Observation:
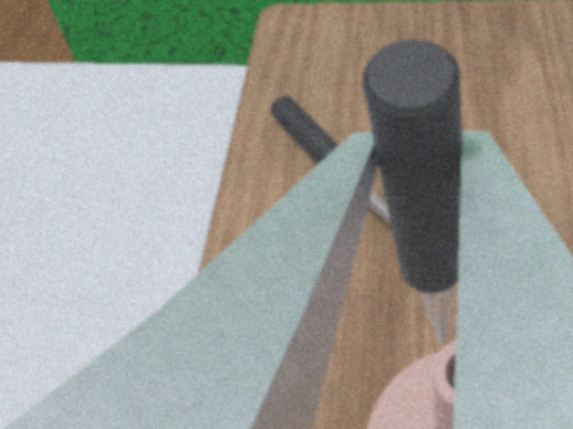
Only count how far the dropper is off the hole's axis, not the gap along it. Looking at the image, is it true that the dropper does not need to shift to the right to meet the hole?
No
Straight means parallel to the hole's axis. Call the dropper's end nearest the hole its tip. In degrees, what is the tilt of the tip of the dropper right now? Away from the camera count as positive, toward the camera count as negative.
+8°
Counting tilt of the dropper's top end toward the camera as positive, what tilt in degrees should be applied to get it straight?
-8°
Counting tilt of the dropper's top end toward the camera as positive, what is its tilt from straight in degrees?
8°
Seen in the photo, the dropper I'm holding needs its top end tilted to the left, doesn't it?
No
